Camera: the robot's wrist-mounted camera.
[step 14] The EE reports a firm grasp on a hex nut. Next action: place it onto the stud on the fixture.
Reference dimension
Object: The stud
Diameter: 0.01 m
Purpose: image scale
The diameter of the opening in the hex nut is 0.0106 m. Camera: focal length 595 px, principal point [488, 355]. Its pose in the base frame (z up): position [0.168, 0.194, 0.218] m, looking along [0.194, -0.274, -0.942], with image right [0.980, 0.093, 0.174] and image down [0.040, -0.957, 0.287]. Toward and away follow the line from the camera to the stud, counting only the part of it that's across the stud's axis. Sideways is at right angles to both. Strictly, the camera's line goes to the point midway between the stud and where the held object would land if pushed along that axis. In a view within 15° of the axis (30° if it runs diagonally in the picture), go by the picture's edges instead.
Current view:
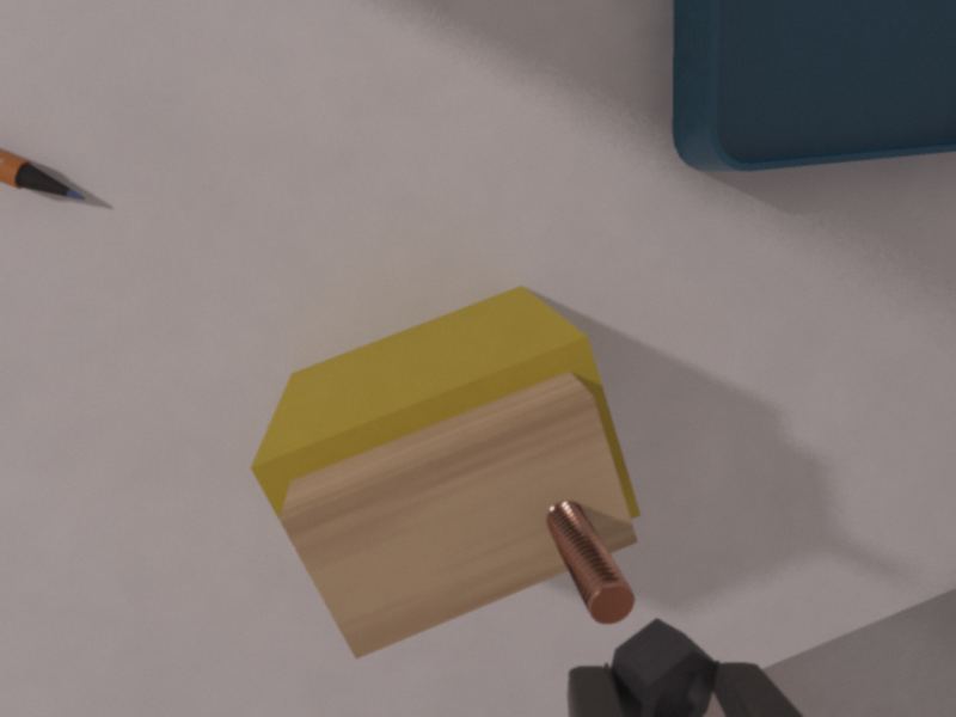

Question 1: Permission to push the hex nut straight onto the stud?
Not yet. Swing the hex nut's tail end 14.7 degrees left and 7.8 degrees to the near side, pivoting on its leading end. Then guide it straight on.

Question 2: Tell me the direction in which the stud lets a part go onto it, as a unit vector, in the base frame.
[0.00, 0.00, -1.00]

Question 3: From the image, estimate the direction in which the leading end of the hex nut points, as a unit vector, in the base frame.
[-0.28, -0.02, -0.96]

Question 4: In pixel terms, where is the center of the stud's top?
[612, 605]

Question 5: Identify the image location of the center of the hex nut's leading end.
[643, 662]

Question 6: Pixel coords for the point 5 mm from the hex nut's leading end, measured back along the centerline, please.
[664, 684]

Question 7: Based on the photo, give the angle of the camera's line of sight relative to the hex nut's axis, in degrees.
58.6 degrees

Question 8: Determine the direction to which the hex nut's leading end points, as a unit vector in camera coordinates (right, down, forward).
[-0.45, -0.26, 0.85]

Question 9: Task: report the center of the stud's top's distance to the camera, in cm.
13.0 cm

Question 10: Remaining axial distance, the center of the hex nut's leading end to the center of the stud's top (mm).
14.7 mm

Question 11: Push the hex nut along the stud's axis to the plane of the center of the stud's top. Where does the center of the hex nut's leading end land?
[612, 605]

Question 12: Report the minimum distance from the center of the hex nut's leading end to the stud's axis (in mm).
0.1 mm
